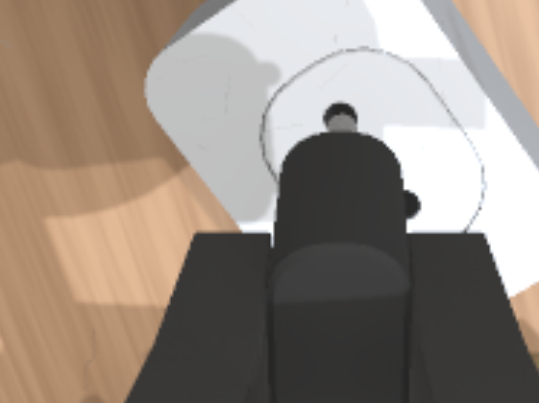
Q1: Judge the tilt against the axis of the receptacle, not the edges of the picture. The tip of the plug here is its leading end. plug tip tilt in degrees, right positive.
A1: -5.2

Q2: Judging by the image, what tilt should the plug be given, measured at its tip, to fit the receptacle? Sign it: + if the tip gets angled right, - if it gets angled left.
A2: 5.2°

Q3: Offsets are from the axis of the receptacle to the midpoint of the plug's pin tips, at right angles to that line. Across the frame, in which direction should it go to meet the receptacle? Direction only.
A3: right

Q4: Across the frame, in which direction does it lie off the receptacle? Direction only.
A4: left

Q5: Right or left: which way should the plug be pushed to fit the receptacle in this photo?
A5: It should be pushed to the right.

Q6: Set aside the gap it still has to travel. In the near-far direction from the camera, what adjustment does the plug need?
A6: Move it farther from the camera.

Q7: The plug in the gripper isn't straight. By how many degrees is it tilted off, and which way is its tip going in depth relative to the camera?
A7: 5.1°, tip toward the camera

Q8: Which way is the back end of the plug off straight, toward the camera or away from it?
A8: Away from the camera, by 5.1°.

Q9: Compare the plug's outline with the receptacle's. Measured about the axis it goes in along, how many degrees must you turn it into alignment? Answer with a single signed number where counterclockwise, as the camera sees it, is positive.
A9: +35.6 degrees

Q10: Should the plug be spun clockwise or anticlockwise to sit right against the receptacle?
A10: anticlockwise

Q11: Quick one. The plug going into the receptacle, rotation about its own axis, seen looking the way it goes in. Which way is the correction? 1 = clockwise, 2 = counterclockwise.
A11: 2
